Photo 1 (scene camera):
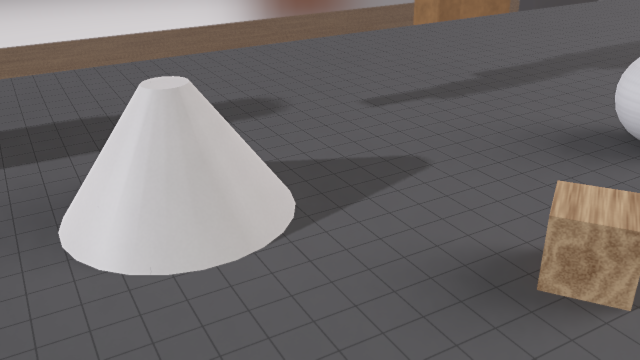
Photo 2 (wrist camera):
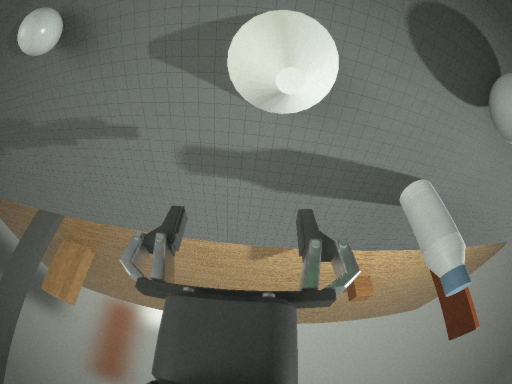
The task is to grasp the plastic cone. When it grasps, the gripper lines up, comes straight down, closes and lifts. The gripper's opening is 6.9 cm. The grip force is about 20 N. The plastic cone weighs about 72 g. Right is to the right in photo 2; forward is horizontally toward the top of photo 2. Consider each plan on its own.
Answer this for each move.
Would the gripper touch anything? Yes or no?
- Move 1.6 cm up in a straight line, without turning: No
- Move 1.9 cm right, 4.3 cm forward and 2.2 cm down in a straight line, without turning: No
